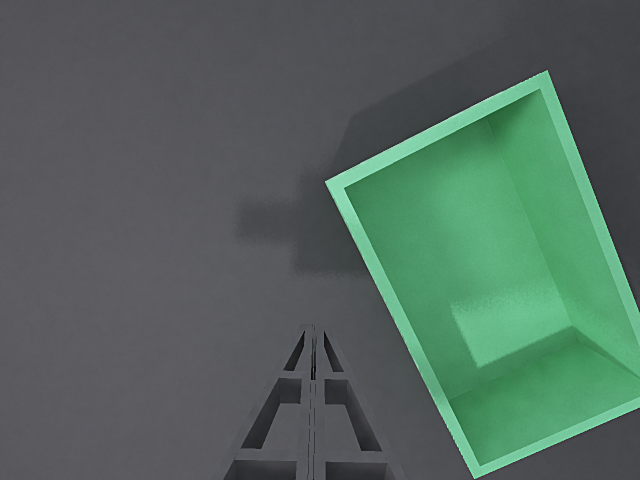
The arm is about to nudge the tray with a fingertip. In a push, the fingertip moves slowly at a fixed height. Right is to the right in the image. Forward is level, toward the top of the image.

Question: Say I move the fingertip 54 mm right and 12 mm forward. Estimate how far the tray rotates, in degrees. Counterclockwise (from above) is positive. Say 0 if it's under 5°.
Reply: 0

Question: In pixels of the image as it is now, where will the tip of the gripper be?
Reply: (461, 299)

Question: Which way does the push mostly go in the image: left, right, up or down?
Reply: right

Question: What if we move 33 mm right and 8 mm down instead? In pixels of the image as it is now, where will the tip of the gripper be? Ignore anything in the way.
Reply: (400, 322)

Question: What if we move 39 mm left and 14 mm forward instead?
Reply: (205, 293)
